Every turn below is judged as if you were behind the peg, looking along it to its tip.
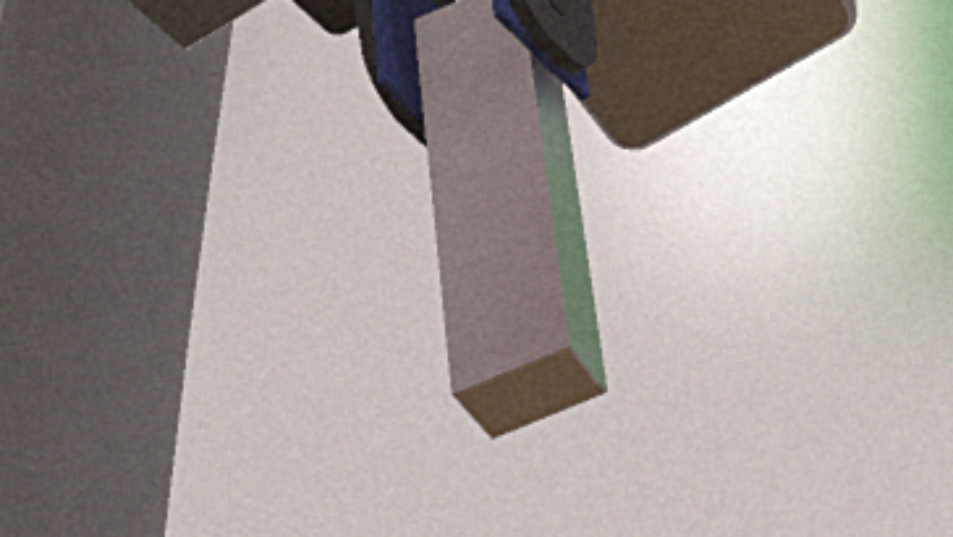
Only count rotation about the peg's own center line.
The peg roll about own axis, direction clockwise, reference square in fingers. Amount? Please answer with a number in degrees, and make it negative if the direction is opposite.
-9

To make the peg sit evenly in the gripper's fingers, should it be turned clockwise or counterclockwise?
Clockwise
